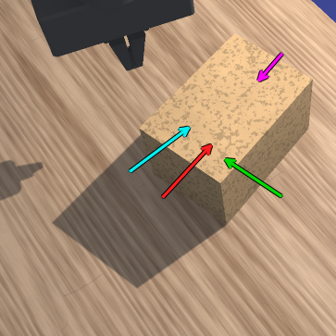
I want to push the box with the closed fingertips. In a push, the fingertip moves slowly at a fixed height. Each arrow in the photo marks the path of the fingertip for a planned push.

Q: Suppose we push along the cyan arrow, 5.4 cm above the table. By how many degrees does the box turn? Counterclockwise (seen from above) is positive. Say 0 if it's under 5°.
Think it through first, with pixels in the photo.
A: The push goes from (130, 170) to (188, 128).
In the photo, it goes mostly right.
The center of mass is at (230, 128). Projected to the push's height, it's at (229, 121).
The push's line passes above the center of mass.
Pushing right, above the center of mass, turns it clockwise.
Answer: -15
